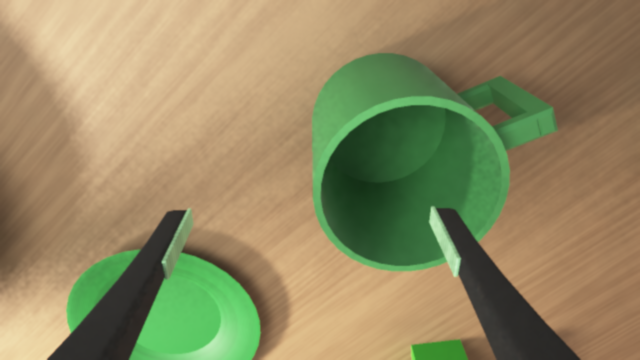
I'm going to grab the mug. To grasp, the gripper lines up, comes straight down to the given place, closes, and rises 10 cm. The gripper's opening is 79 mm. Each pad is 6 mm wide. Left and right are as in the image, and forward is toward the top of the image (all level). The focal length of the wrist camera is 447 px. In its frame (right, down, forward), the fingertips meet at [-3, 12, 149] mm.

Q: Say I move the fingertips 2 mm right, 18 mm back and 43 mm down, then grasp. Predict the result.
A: The fingers miss it, and close on air.

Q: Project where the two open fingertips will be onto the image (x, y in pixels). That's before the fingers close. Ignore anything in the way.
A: [225, 202] and [406, 200]

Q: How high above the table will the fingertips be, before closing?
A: 98 mm

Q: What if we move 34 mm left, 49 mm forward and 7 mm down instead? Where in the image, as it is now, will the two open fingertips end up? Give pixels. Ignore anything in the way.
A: [61, 62] and [328, 61]

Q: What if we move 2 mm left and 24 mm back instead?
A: [194, 275] and [416, 273]
